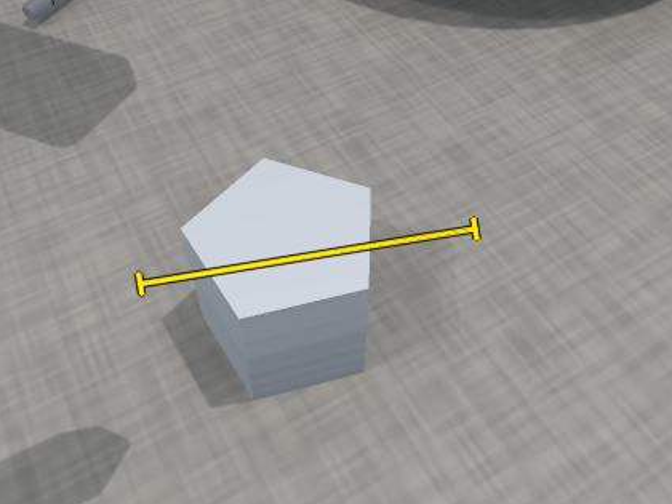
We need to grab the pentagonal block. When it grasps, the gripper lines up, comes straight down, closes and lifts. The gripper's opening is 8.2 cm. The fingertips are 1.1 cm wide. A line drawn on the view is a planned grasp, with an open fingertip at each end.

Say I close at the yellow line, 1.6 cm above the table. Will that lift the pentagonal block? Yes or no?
Yes
